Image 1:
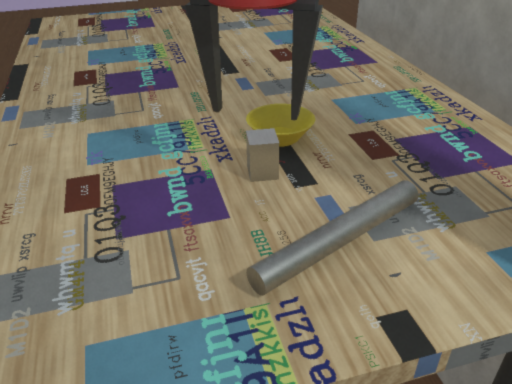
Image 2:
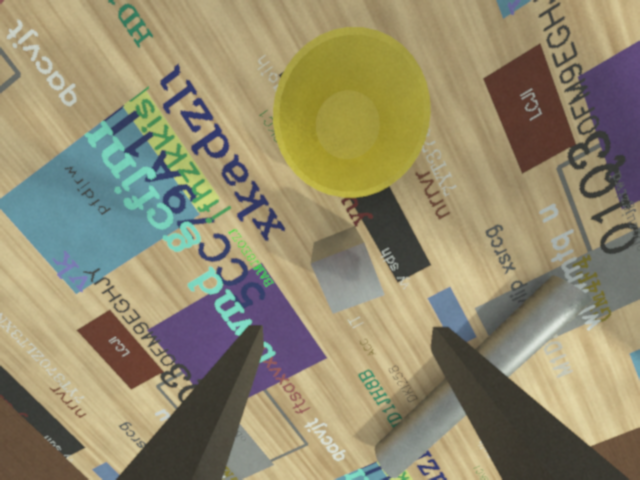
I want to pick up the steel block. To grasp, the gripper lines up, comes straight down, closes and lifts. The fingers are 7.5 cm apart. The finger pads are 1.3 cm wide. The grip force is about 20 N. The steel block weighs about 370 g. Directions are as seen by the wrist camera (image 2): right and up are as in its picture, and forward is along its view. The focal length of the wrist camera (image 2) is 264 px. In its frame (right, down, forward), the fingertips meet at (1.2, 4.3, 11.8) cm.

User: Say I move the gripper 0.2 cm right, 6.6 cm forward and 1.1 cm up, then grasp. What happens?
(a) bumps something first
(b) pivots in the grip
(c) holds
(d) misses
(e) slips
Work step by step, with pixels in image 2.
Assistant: Open fingertips: (286, 285) and (394, 286)
Their height above the table: 1.3 cm
Way in: clear.
The fingers overlap it by 3.4 cm from their tips.
They meet a corner or a slope.
That's too steep for friction to hold.
Answer: e

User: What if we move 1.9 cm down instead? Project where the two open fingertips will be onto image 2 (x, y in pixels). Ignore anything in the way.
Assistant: (263, 377) and (431, 379)

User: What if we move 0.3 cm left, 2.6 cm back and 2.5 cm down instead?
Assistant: (239, 435) and (454, 438)

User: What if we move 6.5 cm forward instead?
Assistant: (283, 302) and (391, 302)

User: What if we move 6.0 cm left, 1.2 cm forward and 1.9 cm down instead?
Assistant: (147, 365) and (298, 366)
